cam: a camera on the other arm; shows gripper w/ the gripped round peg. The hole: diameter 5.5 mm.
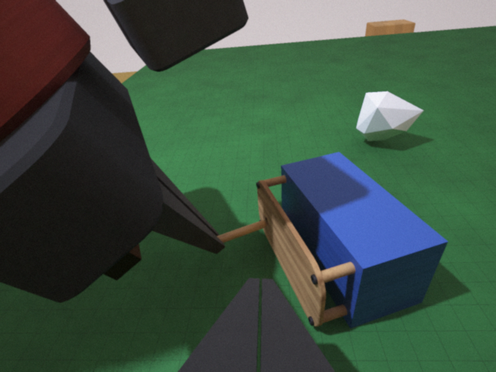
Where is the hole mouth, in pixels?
[266, 220]
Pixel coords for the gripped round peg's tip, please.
[265, 223]
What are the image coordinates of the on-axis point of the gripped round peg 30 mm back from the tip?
[222, 238]
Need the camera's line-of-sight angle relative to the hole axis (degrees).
77°
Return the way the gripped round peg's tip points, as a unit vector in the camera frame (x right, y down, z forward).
[0.91, -0.29, 0.29]
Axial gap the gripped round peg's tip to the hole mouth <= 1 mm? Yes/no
Yes
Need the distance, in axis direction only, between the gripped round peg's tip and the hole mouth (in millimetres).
0.2 mm
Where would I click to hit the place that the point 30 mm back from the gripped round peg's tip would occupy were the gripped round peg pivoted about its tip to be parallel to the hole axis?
[220, 235]
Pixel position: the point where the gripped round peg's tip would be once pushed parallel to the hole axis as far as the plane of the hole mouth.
[266, 223]
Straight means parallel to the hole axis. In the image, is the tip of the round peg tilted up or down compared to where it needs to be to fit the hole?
up
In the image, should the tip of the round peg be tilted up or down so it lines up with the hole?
down
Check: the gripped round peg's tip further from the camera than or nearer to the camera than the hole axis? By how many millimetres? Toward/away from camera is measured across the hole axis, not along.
Hard to tell from this view: probably between 6.0 mm nearer and 7.0 mm further. I'd look again from closer, or from another side.
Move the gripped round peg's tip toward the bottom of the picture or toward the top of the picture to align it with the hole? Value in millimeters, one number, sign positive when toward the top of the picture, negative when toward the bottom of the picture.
1.2
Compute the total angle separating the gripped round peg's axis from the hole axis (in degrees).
7°
